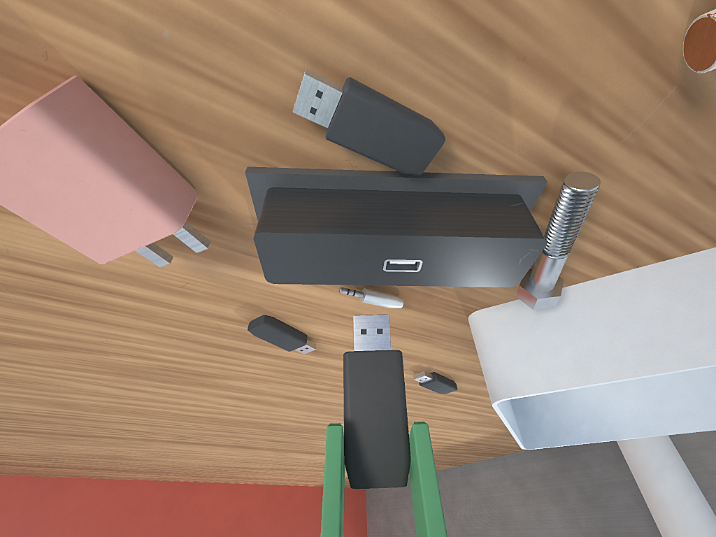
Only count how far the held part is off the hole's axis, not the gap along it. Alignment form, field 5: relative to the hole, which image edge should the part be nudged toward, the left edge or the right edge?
Right edge
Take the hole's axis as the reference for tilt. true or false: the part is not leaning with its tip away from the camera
true
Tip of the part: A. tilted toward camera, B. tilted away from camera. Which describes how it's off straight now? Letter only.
A
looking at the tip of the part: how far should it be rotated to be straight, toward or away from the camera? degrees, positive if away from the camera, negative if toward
+17.8°
